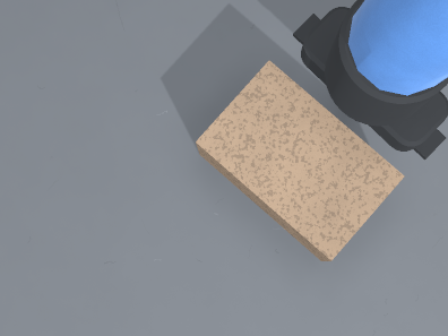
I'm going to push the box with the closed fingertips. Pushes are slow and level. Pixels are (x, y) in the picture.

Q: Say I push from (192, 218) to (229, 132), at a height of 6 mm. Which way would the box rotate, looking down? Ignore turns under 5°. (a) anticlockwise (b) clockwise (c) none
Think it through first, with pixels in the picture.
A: In the picture, it goes mostly up.
The center of mass is at (296, 164). Projected to the push's height, it's at (293, 168).
The push's line passes left of the center of mass.
Pushing up, left of the center of mass, turns it clockwise.
Answer: b
